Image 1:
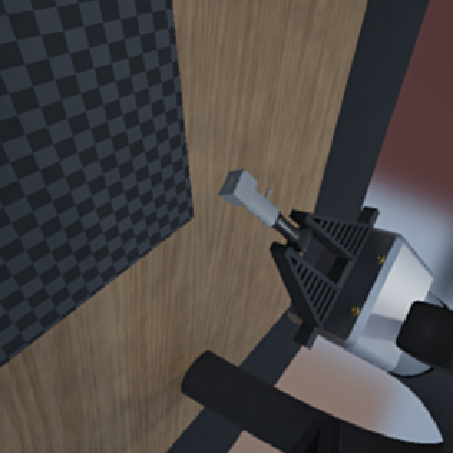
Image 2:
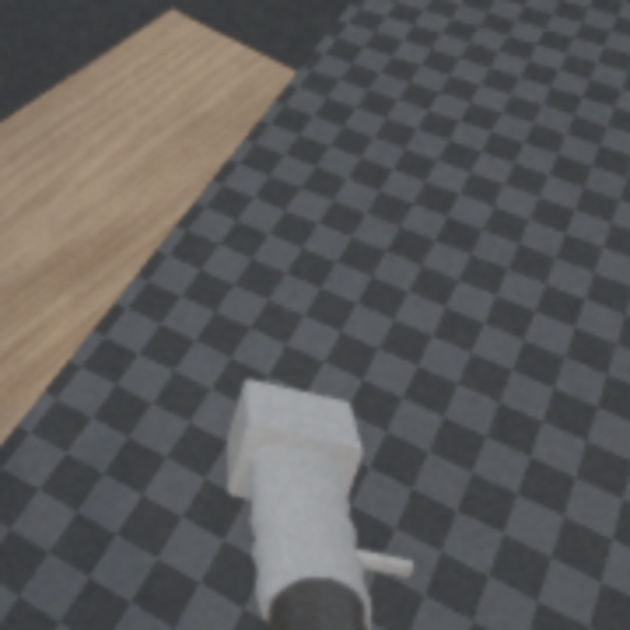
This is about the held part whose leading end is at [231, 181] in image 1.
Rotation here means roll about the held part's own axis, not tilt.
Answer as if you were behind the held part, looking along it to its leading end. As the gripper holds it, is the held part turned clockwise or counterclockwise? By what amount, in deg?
clockwise, 14 deg
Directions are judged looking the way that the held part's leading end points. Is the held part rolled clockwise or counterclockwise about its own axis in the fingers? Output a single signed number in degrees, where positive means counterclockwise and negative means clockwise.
-14
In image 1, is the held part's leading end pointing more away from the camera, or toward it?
toward
